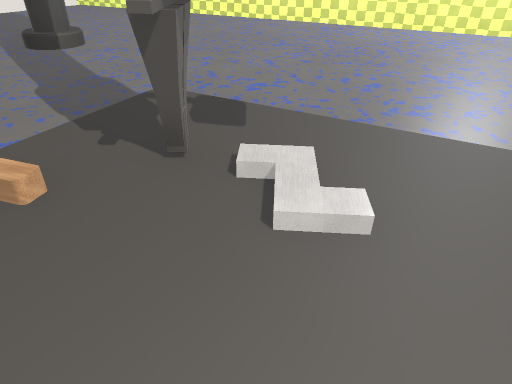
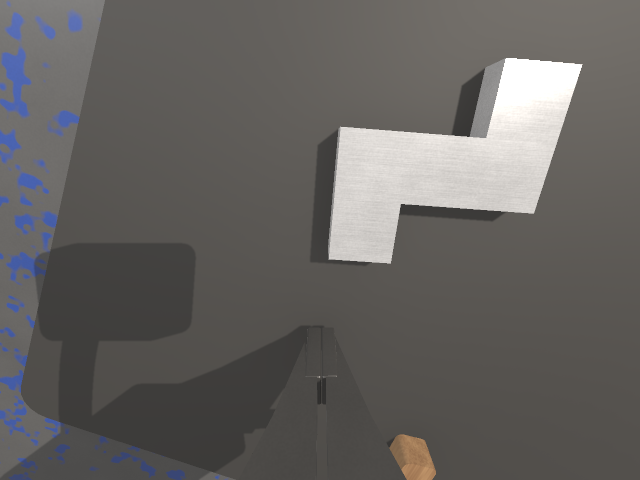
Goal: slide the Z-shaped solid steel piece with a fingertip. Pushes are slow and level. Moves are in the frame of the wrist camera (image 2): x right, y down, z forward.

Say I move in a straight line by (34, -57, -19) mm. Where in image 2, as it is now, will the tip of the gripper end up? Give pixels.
(405, 217)

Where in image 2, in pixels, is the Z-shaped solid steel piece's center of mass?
(435, 170)

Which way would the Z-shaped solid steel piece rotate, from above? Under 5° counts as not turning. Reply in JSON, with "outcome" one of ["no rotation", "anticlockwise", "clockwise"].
{"outcome": "no rotation"}
